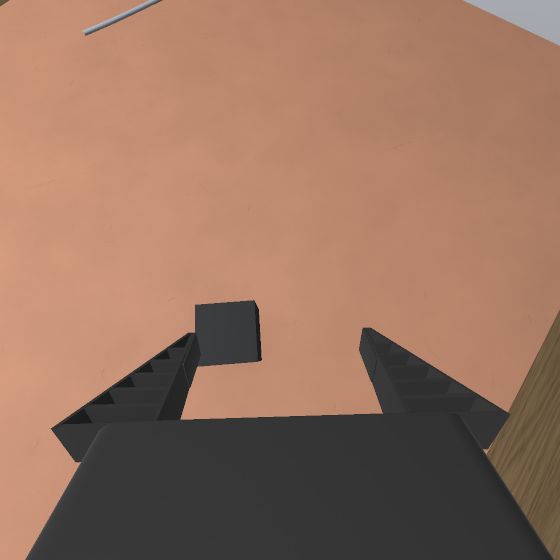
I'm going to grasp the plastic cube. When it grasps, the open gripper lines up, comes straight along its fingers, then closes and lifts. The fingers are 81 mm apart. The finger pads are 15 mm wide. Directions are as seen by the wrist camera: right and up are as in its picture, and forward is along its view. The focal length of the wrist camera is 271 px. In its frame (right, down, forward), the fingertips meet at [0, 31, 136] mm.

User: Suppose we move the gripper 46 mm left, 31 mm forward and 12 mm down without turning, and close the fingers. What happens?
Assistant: It's held firmly, and lifts cleanly.
